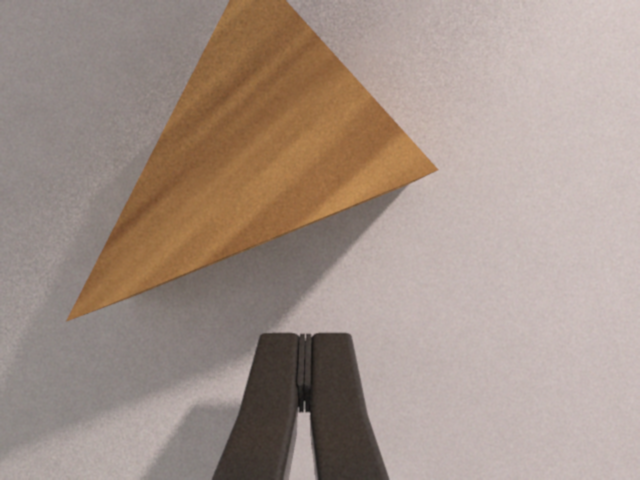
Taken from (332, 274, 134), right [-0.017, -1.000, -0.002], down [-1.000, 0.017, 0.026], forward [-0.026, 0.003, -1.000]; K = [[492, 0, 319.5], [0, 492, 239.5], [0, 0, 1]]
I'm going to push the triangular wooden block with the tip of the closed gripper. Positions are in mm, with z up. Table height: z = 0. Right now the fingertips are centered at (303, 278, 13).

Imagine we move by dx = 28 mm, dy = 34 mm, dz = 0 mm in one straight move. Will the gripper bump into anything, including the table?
Yes

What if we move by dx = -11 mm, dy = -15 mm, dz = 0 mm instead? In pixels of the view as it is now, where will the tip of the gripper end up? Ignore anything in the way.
(365, 392)
